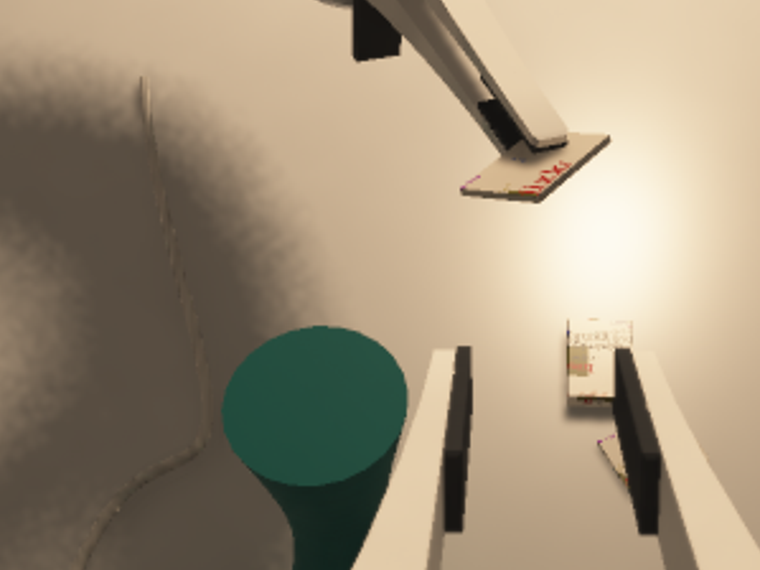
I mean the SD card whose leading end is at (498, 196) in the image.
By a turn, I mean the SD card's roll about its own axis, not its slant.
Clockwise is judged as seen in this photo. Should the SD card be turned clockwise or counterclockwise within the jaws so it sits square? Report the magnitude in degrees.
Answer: clockwise, 25 degrees
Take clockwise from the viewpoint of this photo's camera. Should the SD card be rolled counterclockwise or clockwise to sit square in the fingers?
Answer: clockwise
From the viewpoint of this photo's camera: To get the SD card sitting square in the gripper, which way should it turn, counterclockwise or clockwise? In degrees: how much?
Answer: clockwise, 25 degrees
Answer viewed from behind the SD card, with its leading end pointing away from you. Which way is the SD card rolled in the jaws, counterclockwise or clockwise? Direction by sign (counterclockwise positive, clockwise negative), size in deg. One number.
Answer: -25
